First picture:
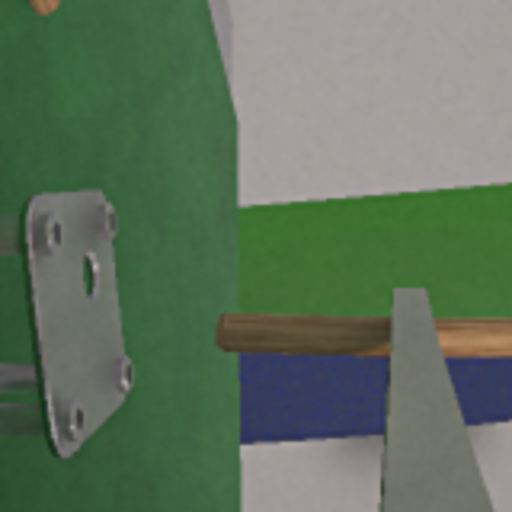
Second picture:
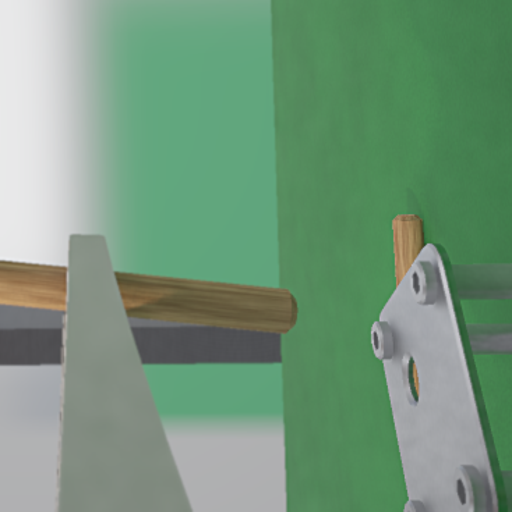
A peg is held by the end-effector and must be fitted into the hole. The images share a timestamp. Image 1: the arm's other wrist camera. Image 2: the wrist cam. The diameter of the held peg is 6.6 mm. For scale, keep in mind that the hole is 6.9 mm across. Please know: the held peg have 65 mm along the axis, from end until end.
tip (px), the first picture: (217,332)
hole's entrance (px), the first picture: (91,276)
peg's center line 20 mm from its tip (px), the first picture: (338,335)
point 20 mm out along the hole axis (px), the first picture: (214,267)
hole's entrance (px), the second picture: (410,379)
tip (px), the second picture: (293,312)
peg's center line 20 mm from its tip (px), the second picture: (159,298)
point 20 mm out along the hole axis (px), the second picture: (277,380)
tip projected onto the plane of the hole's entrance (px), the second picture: (420,310)
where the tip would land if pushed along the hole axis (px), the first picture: (111,338)

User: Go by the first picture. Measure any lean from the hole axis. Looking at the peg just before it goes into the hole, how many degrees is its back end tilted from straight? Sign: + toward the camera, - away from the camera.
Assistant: -6°

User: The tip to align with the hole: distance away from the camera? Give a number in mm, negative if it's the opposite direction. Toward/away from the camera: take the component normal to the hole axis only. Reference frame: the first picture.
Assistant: -8

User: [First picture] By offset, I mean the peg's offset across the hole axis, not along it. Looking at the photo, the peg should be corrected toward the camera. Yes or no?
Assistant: Yes

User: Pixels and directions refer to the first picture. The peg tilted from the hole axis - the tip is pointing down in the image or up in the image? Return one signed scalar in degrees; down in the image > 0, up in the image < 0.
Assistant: -6

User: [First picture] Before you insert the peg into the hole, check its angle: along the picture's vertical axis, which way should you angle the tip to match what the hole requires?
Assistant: Down
